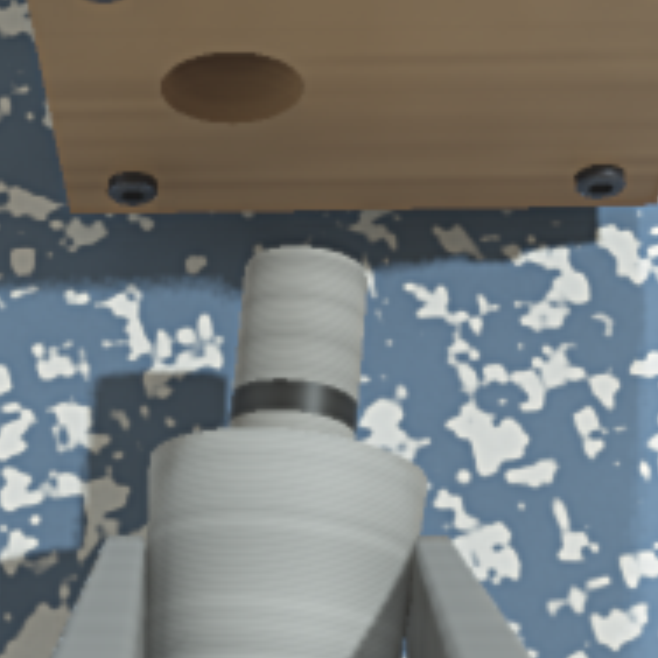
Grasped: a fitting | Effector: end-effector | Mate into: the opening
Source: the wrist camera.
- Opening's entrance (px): [232, 88]
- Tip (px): [306, 270]
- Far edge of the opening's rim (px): [233, 123]
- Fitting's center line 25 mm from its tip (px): [277, 592]
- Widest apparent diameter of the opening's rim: 142 px
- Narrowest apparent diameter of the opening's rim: 71 px
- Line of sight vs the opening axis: 60.1°
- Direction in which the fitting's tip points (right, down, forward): [0.10, -0.93, 0.36]
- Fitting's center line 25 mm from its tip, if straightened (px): [313, 590]
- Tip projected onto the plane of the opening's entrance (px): [303, 143]

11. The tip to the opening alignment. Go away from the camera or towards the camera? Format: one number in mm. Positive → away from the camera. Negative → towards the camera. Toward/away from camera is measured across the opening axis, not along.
-9

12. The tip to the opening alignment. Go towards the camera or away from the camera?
Towards

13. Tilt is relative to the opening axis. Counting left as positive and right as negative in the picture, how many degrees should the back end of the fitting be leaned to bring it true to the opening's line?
-5.8°

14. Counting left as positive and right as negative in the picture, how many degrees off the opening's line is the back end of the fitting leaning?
5.8°
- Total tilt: 6.2°
